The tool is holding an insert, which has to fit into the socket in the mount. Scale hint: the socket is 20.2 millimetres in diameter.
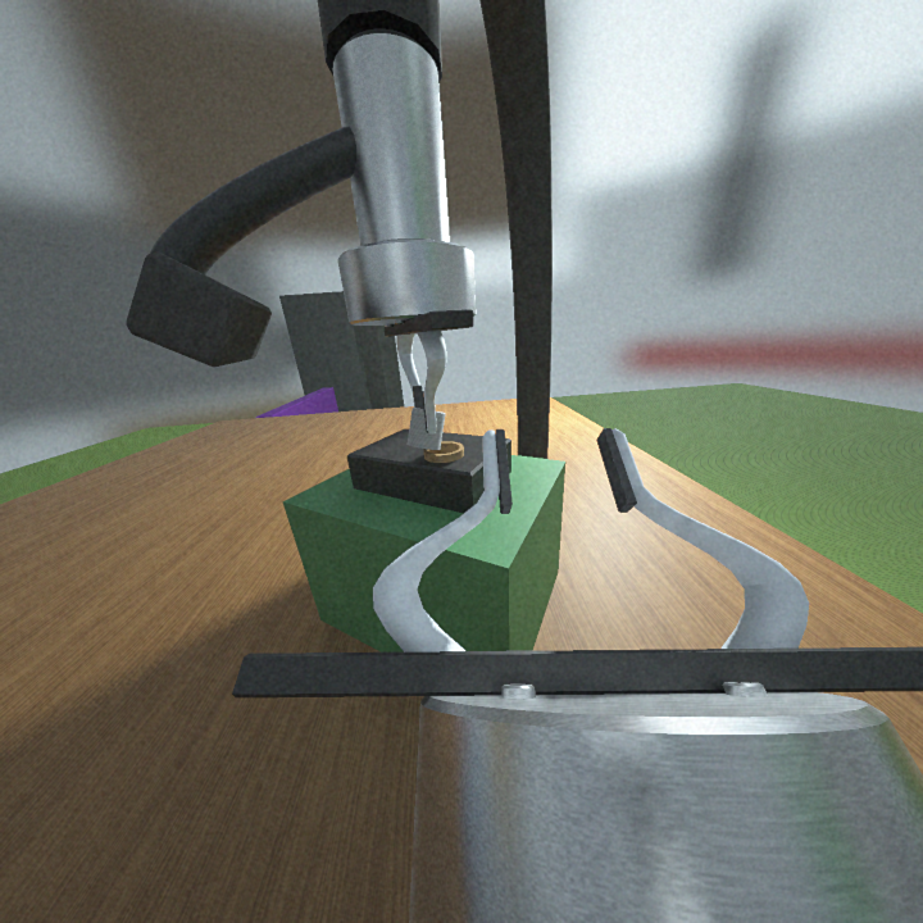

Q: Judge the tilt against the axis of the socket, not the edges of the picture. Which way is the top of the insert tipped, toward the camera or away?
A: away
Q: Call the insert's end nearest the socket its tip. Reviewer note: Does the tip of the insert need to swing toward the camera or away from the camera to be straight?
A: The tip needs to swing 12.9° away from the camera.
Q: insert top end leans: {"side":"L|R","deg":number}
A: {"side":"R","deg":14.6}
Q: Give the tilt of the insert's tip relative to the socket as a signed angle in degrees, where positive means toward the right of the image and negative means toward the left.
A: -14.6°
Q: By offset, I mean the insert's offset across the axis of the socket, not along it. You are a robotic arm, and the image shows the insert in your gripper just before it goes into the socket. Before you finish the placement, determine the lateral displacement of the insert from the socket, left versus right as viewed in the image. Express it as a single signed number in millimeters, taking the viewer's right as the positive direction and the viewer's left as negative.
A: -12.0 mm
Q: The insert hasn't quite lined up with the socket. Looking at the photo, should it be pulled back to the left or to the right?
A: It should be pulled back to the right.
